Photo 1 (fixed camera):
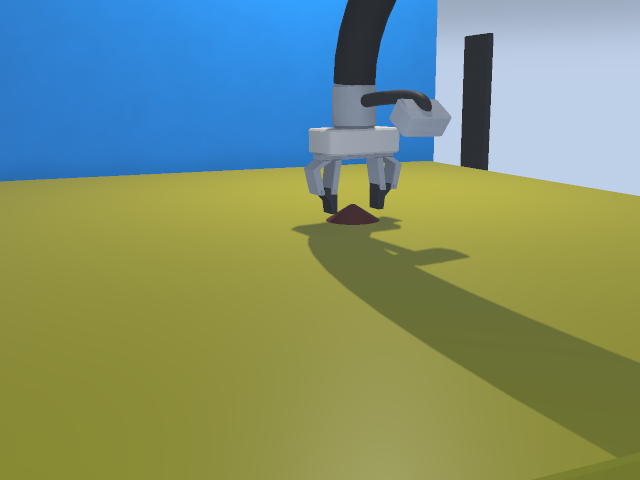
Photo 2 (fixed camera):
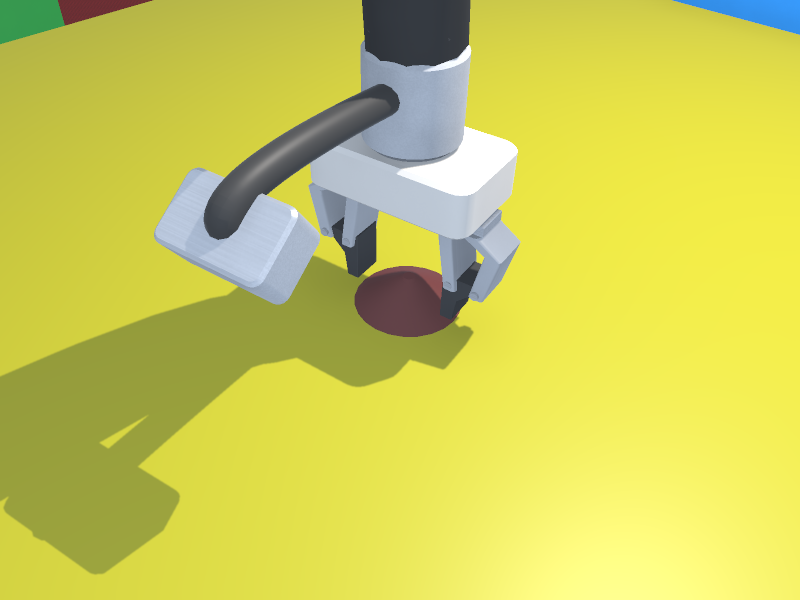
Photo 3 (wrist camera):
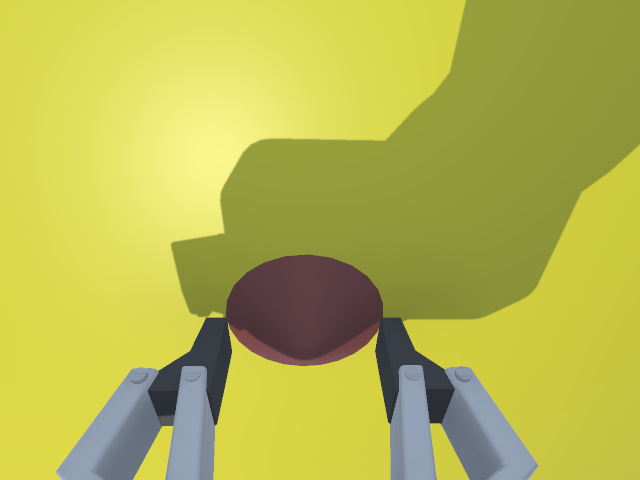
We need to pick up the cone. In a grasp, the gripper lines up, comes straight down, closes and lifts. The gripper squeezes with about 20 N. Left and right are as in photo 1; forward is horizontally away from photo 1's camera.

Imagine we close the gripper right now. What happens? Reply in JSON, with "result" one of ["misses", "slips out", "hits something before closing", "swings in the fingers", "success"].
{"result": "slips out"}
